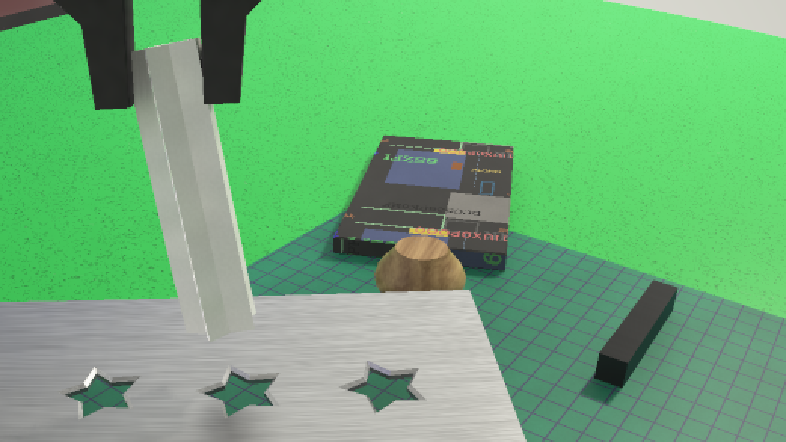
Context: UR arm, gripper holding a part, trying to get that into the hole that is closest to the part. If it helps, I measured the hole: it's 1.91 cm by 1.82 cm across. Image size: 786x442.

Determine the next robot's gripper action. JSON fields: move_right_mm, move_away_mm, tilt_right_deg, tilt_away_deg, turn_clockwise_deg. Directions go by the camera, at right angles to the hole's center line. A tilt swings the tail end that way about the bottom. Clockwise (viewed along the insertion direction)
{"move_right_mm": 3.0, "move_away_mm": -5.4, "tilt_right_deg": 8, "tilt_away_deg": -12, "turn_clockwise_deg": 2}
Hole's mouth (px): [241, 389]
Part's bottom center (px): [224, 326]
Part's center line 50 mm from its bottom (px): [180, 126]
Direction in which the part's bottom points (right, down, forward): [0.18, 0.94, 0.29]
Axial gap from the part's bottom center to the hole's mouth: 15.8 mm
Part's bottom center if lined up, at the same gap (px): [237, 337]
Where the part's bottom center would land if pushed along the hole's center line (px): [228, 378]
